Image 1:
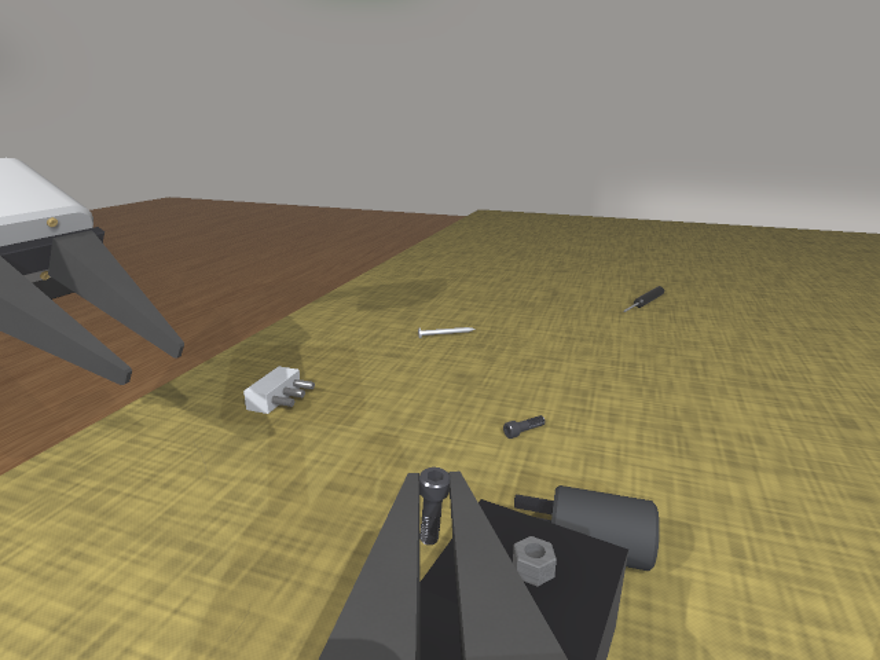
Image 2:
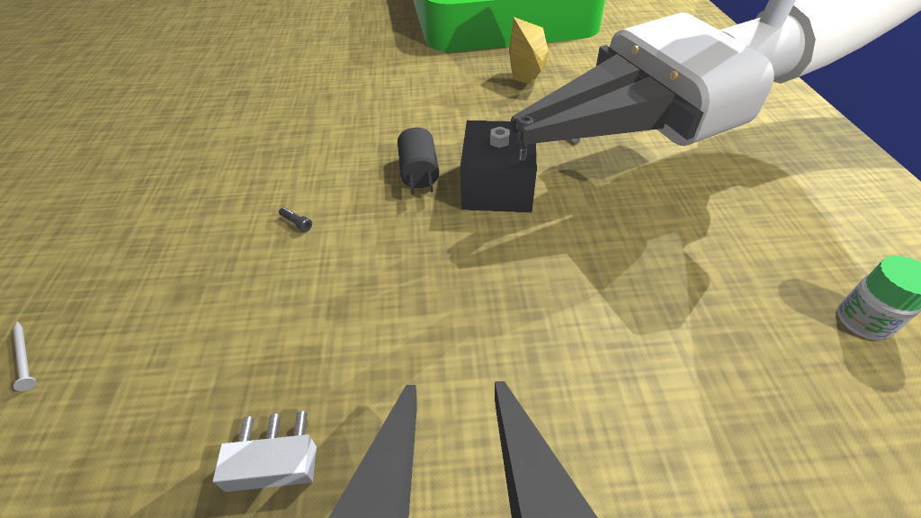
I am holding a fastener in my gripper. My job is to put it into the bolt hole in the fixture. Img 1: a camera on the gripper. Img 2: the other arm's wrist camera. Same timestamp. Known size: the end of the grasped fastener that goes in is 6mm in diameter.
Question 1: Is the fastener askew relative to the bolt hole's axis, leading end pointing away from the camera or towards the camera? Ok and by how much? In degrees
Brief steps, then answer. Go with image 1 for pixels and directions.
If it were straight, the fastener would be seen about 48° from end-on
It's seen about 44° from end-on
Its upper end leans 48 - 44 = 4° towards the camera, so its leading end points away from the camera
Answer: 4 degrees away
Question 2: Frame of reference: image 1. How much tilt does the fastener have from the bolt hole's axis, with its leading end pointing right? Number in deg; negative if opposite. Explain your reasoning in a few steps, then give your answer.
Leading end at (429, 538)
20 mm back along its center line: (434, 488)
If it were straight, that would be at (429, 485)
The difference has a component of 5.1 px right
At about 3.32 px/mm, that's 5.1 / 3.32 = 1.5 mm
Its upper end leans asin(1.5 / 20) = 4° that way, so its leading end points left
Answer: -4
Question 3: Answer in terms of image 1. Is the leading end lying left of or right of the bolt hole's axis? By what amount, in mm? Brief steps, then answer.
Leading end at (429, 538), bolt hole at (534, 550)
Gap along the axis ≈ 2.0 mm
Pushed straight in, it lands at (429, 543)
Its miss has a component of 105.9 px left
Scale that way ≈ 3.21 px/mm
Offset = 105.9 / 3.21 = 33.0 mm
Answer: 33.0 mm left
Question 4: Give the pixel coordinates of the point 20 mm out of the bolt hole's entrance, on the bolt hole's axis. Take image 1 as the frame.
(539, 497)
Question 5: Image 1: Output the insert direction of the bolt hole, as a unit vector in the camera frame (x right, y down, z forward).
[-0.01, 0.93, 0.36]
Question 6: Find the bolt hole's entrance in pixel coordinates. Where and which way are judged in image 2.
(500, 132)
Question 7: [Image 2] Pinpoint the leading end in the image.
(521, 158)
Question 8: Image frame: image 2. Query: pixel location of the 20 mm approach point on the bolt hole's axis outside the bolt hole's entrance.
(501, 103)
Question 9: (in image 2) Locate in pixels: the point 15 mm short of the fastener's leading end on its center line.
(523, 135)
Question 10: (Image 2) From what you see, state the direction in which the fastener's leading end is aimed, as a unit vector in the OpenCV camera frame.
[-0.01, 0.74, 0.67]
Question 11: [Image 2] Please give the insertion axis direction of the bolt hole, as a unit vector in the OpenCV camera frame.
[0.02, 0.68, 0.74]
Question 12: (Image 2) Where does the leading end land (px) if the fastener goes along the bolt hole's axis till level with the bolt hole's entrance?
(520, 160)
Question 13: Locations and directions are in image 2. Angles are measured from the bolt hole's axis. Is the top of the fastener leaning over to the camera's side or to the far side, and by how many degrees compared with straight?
To the far side, 5 degrees.
